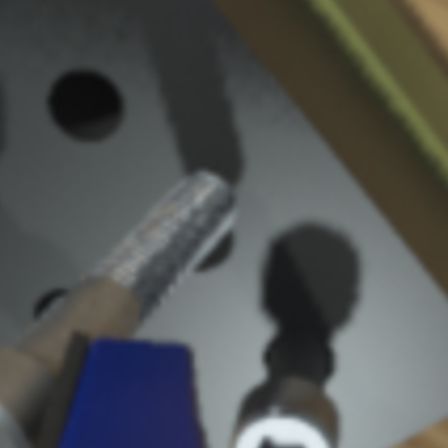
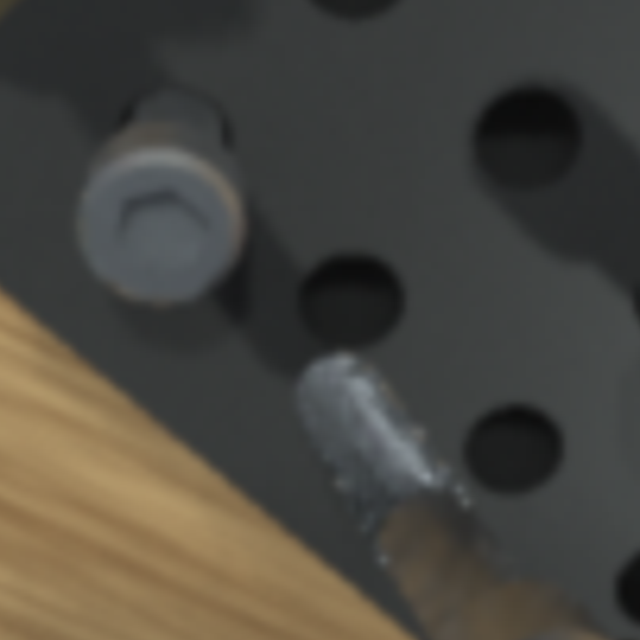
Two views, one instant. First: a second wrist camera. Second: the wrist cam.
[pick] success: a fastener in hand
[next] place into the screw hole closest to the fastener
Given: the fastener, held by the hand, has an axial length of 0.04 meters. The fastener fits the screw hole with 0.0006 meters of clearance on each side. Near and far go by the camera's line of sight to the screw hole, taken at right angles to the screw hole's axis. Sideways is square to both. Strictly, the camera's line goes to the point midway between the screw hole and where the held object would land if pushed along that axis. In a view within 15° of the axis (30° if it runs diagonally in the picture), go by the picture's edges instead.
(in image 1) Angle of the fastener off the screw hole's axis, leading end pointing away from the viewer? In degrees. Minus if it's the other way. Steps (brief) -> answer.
Leading end at (208, 201)
30 mm back along its center line: (41, 373)
If it were straight, that would be at (138, 380)
The difference has a component of 34.5 px away from the viewer
At about 12.06 px/mm, that's 34.5 / 12.06 = 2.9 mm
Its back end leans asin(2.9 / 30) = 6° that way, so its leading end points toward the viewer
Answer: -6
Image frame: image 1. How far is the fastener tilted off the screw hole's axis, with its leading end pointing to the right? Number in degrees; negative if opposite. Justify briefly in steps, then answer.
Leading end at (208, 201)
30 mm back along its center line: (41, 373)
If it were straight, that would be at (138, 380)
The difference has a component of 93.9 px to the left
At about 14.58 px/mm, that's 93.9 / 14.58 = 6.4 mm
Its back end leans asin(6.4 / 30) = 12° that way, so its leading end points to the right
Answer: 12
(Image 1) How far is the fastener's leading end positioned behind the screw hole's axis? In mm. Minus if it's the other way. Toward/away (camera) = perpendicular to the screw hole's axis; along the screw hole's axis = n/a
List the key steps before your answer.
Image 1: leading end at (208, 201), screw hole at (196, 237)
Image 2: leading end at (337, 394), screw hole at (351, 301)
Let g be the gap along the axis, d the offset away from image 1's camera, and s the offset to the right in image 1
s ≈ -0.2 mm
In image 1 it looks -3.4 mm out along the axis: 0.46 g + 0.89 d = -3.4
In image 2 it looks 6.0 mm out along the axis: 0.41 g - 0.87 d - 0.28 s = 6.0
Solving: g = 3.0 mm, d = -5.4 mm
Answer: -5.4
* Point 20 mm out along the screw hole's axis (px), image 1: (154, 346)
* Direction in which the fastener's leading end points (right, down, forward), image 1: [0.35, -0.37, 0.86]
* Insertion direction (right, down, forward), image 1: [0.12, -0.38, 0.92]
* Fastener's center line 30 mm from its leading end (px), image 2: (485, 621)
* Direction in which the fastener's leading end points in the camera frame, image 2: [-0.34, -0.32, 0.88]
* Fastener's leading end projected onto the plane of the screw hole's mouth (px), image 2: (336, 374)
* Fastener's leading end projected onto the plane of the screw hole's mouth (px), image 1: (213, 188)
